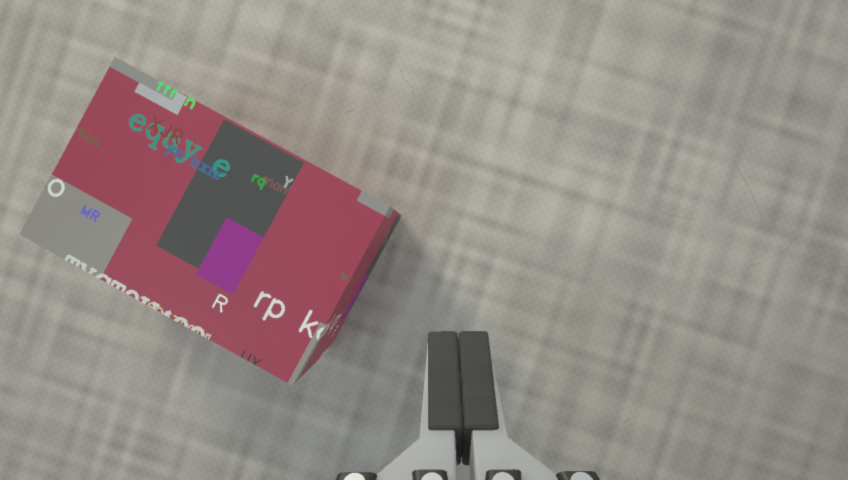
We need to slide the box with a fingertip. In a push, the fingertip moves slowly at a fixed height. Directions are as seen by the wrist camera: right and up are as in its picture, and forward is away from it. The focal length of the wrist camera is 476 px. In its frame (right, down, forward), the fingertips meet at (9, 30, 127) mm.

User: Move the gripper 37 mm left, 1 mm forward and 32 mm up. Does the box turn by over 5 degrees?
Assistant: Yes

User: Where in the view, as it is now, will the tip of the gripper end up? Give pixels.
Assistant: (318, 233)
